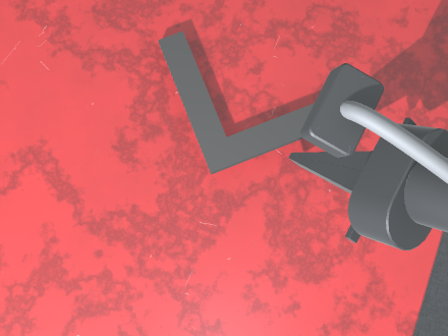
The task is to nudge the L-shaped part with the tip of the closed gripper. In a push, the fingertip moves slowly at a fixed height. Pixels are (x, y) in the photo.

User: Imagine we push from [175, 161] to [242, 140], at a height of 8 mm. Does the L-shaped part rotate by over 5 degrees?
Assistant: Yes
